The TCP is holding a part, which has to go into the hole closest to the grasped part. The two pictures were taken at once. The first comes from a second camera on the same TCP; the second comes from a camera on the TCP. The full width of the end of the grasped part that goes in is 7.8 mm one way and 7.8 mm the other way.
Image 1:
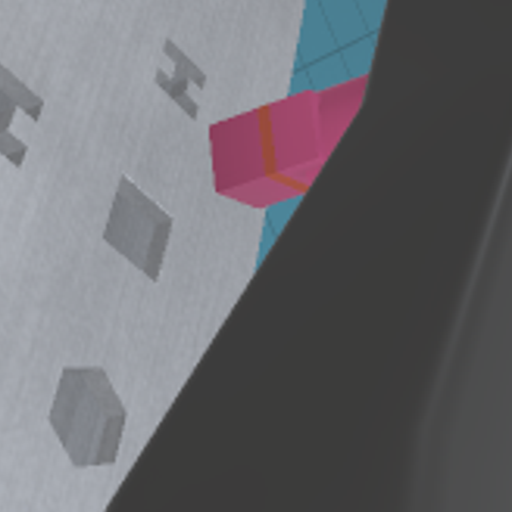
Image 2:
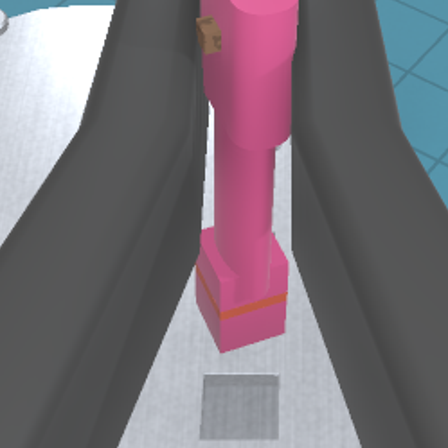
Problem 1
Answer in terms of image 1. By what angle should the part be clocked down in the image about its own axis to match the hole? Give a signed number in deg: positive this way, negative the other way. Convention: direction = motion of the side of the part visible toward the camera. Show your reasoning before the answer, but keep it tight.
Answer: Across its tip, its midline runs from (228, 135) to (235, 202)
Matched to the hole, that would run from (237, 142) to (227, 196)
So it's rolled about 23° down in the image
Answer: -23

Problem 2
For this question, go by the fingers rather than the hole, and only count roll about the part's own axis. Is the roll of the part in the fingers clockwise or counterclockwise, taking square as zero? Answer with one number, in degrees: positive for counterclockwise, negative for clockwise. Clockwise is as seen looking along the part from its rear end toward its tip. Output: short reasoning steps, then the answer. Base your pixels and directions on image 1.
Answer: Across its tip, its midline runs from (228, 135) to (235, 202)
Square in the fingers, that would run from (237, 142) to (227, 196)
So it's rolled about 23° counterclockwise
Answer: 23

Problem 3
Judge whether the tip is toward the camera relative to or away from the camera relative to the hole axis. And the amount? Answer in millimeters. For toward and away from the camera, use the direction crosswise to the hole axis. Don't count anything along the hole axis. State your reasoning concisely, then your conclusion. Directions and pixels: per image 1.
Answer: Image 1: tip at (232, 168), hole at (140, 227)
Image 2: tip at (239, 319), hole at (240, 405)
Let g be the gap along the axis, d the offset away from image 1's camera, and s the offset downward in image 1
s ≈ -2.8 mm
In image 1 it looks 10.8 mm out along the axis: 0.81 g + 0.59 d + 0.01 s = 10.8
In image 2 it looks 0.1 mm across the axis (right is positive): 0.71 d + 0.71 s = 0.1
Solving: g = 11.2 mm, d = 2.9 mm
Answer: 2.9 mm away
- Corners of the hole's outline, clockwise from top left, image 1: (122, 173), (173, 218), (157, 283), (103, 238)
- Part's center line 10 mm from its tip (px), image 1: (312, 140)
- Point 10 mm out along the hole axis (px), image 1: (216, 201)
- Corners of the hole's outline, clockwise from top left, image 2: (204, 373), (278, 374), (277, 439), (200, 438)
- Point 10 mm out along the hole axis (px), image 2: (239, 356)
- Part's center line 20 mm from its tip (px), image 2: (242, 199)
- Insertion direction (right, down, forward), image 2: [-0.02, 0.72, 0.69]
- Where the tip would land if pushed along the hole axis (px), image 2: (240, 375)
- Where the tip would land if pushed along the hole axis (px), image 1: (148, 197)

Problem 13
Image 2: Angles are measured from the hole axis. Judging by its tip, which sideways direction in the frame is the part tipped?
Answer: Left

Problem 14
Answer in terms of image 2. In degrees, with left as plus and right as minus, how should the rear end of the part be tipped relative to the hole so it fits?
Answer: +2°
